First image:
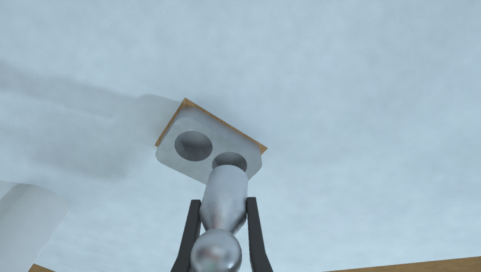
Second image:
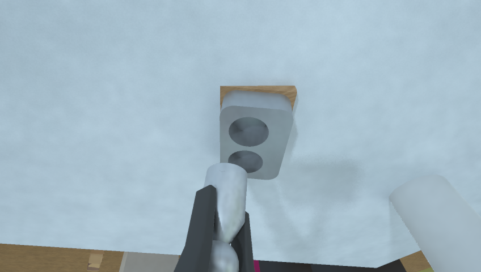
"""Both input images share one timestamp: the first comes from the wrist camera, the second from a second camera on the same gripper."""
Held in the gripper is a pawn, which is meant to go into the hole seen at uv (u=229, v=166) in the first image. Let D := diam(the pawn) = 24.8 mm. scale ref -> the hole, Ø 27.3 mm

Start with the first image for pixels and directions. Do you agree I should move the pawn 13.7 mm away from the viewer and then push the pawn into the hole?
No. Swing the pawn's tail end 5° to the right and 3° away from the viewer, pivoting on its leading end. Then make that move, and slide it straight in.
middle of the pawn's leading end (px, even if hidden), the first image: [228, 180]
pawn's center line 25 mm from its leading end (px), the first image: [223, 211]
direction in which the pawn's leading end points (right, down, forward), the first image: [0.05, -0.49, 0.87]
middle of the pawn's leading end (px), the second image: [227, 173]
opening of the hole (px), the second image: [248, 132]
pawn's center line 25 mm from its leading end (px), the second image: [221, 214]
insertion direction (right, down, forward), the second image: [0.07, -0.69, 0.72]
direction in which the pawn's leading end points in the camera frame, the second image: [0.08, -0.75, 0.65]
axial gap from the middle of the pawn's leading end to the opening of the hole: 29.6 mm
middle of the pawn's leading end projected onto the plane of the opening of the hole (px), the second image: [231, 139]
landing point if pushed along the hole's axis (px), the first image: [229, 151]
